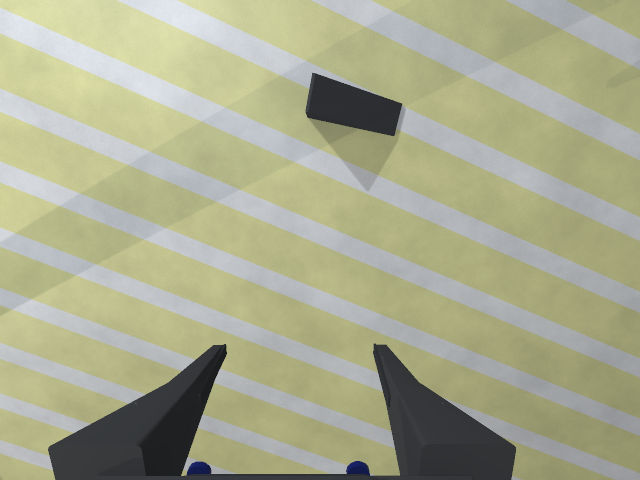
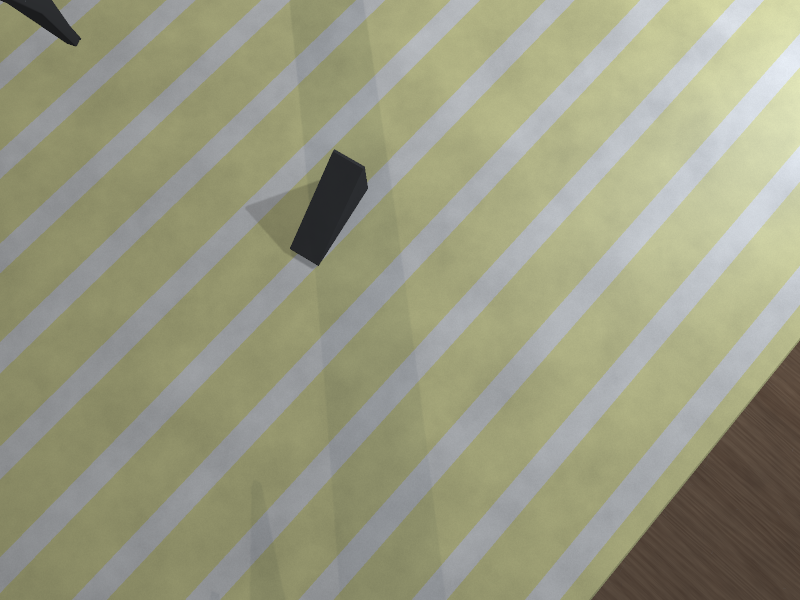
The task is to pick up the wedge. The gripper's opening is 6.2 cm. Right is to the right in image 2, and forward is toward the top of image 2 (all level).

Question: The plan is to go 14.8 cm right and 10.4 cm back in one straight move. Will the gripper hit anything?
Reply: No
